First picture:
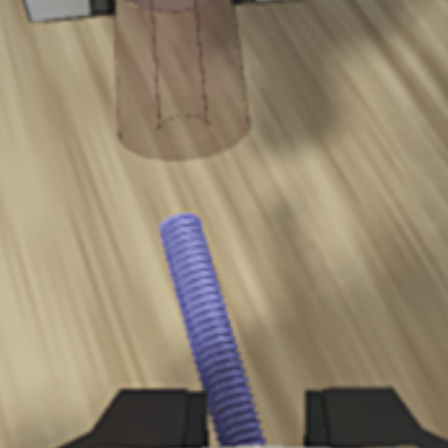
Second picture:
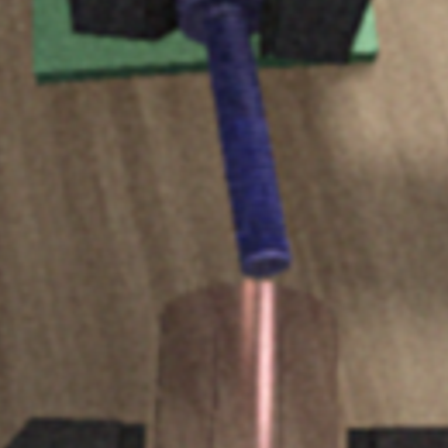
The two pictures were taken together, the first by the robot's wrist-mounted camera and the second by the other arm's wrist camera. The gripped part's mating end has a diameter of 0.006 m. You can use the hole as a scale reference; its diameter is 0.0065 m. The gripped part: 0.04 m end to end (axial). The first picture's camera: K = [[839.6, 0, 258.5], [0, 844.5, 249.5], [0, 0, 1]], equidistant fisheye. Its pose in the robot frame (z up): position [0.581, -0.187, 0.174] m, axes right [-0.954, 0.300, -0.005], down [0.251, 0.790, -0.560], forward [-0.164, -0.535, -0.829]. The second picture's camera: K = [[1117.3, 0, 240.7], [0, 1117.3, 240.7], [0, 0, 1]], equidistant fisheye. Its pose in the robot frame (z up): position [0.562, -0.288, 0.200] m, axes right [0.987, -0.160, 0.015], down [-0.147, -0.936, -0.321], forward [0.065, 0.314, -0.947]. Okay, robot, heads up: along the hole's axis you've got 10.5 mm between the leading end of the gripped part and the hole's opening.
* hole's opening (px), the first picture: [184, 130]
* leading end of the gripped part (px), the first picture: [179, 224]
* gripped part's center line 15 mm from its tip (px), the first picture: [207, 325]
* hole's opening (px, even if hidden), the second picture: [248, 325]
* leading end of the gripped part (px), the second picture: [266, 267]
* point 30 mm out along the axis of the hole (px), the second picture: [253, 92]
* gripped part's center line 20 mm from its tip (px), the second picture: [240, 113]
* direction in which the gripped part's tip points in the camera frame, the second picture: [0.14, 0.89, -0.43]
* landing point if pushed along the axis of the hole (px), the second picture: [264, 354]
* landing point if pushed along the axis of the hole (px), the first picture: [173, 153]
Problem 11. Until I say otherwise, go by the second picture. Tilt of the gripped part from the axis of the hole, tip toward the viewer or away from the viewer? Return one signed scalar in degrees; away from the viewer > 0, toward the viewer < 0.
6.6
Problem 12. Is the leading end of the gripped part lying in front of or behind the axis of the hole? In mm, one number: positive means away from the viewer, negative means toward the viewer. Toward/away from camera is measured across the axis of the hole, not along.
6
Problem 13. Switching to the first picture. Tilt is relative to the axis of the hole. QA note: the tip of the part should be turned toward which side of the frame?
Right
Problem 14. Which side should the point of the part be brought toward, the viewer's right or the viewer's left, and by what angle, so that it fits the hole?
The viewer's right, 9.4°
